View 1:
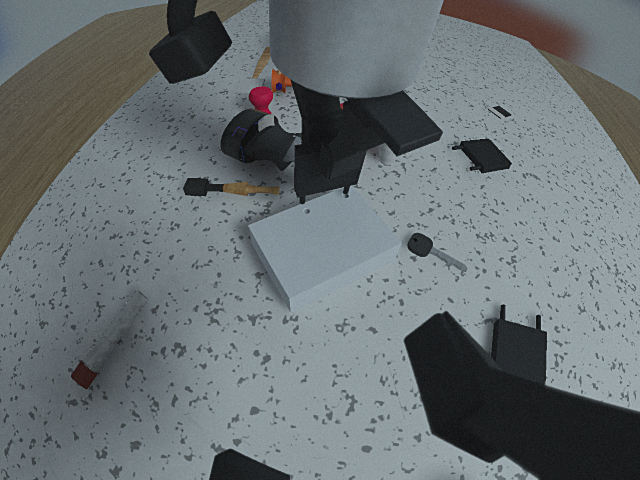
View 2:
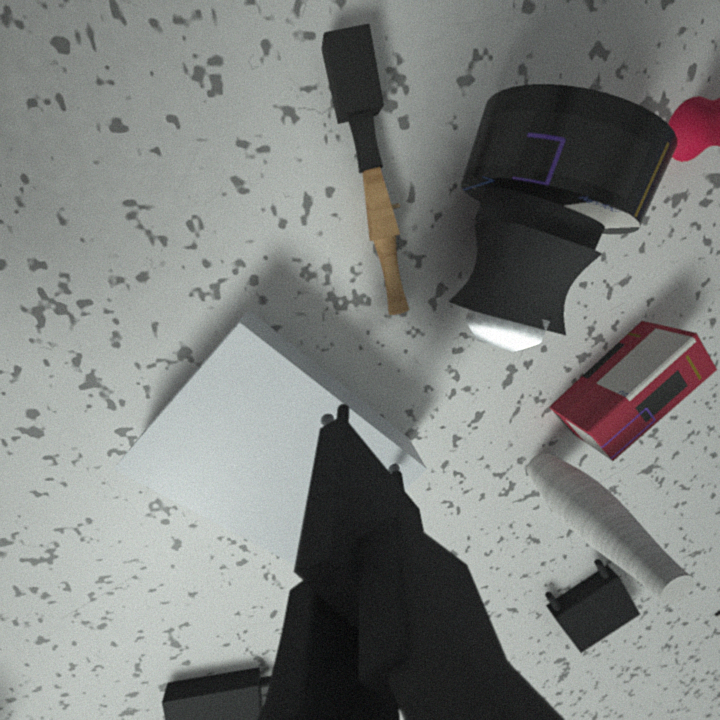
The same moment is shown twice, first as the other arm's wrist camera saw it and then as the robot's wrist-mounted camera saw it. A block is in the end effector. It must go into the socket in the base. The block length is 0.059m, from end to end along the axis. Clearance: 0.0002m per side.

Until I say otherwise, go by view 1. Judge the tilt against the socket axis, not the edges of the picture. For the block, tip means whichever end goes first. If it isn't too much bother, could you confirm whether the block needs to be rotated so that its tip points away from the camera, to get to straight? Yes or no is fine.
No
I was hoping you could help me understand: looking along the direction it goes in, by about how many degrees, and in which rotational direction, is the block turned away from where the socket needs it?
12° clockwise
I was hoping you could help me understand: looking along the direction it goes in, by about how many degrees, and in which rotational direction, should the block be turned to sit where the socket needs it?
12° counterclockwise
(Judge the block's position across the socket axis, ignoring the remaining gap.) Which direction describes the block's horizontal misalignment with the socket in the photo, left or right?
Left
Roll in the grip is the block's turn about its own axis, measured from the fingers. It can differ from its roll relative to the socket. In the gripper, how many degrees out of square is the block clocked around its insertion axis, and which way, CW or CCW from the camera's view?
12° CW
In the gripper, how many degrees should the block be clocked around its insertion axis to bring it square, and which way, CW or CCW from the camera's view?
12° CCW
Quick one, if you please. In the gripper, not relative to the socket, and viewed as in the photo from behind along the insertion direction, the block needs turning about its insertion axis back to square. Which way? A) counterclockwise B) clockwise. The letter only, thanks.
A
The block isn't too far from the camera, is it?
Yes, it is.
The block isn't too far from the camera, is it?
Yes, it is.
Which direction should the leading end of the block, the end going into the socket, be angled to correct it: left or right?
right
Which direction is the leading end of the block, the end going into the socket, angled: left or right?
left
